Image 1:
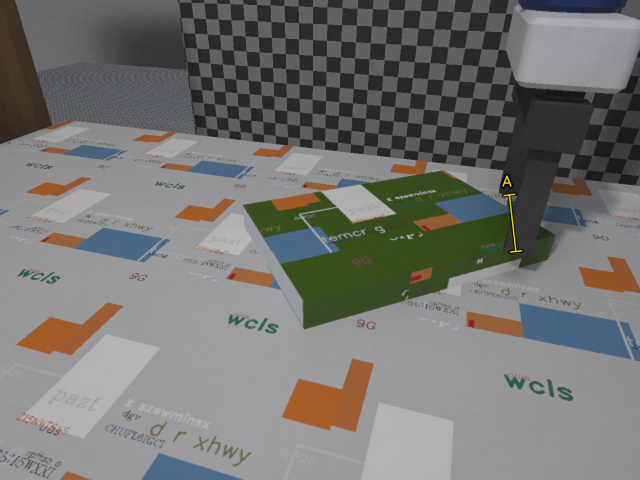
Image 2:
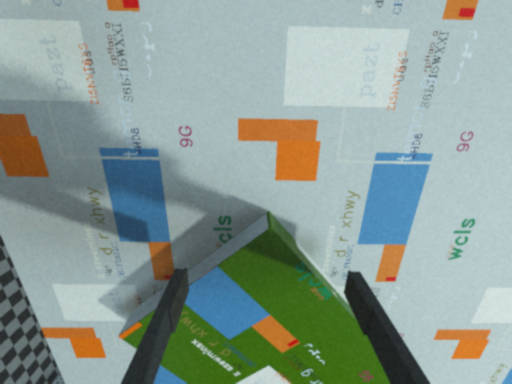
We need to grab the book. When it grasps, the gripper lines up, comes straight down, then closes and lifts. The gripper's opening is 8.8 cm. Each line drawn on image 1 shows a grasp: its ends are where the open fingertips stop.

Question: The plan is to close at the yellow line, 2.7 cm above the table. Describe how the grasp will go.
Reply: The fingers miss it, and close on air.
